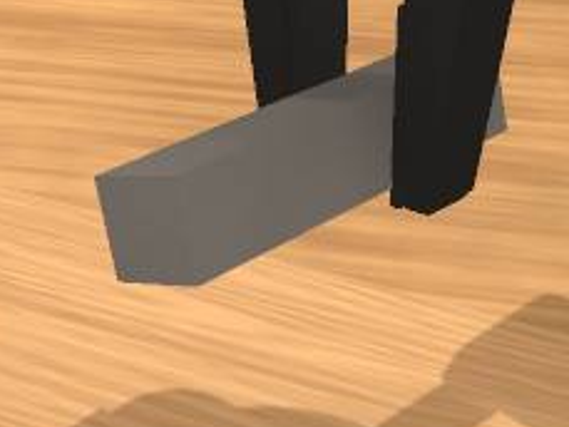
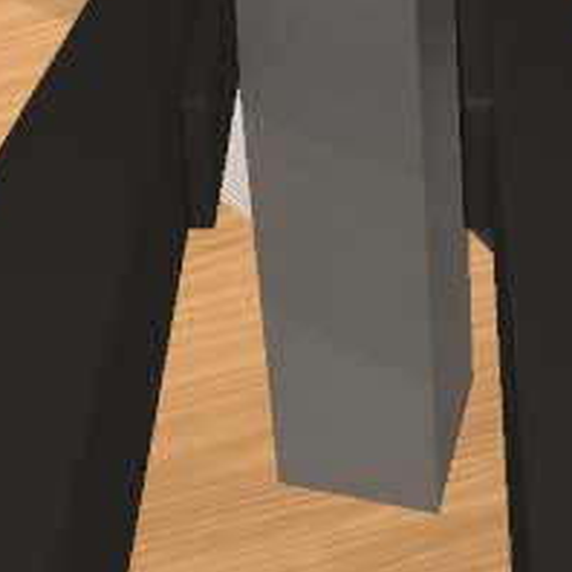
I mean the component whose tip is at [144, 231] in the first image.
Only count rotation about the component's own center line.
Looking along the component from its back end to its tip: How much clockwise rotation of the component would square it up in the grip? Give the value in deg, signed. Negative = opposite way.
-14
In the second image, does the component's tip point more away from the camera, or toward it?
away
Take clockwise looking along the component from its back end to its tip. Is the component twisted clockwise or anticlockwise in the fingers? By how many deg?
clockwise, 14 degrees
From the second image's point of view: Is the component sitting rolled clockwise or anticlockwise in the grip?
clockwise
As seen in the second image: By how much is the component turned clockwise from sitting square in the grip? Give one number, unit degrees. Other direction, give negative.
14
